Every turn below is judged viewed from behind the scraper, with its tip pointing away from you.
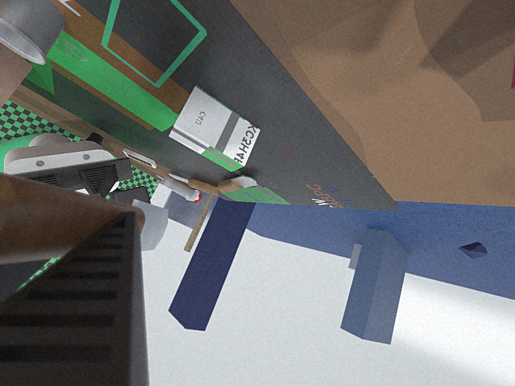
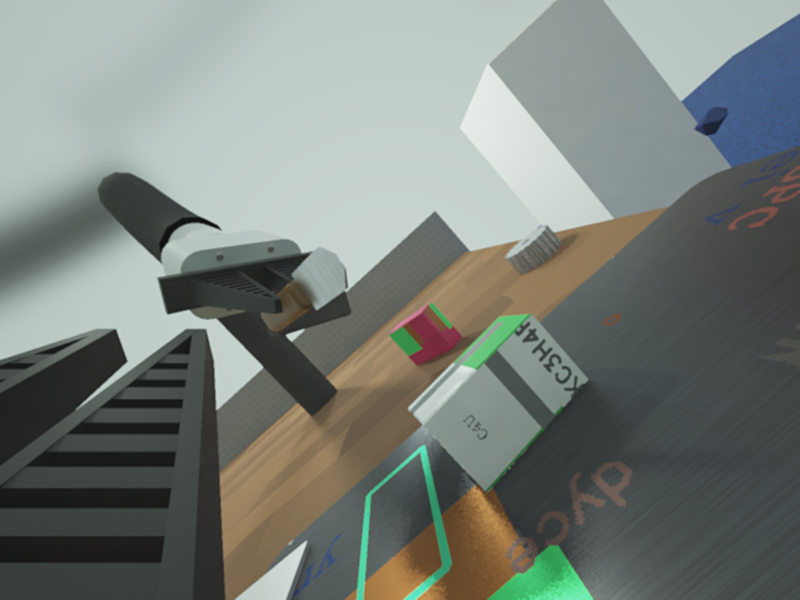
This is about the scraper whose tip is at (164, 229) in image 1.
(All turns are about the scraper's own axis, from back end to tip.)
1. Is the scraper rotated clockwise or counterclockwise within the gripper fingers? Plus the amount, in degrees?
clockwise, 16°

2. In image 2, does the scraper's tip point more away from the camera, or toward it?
toward
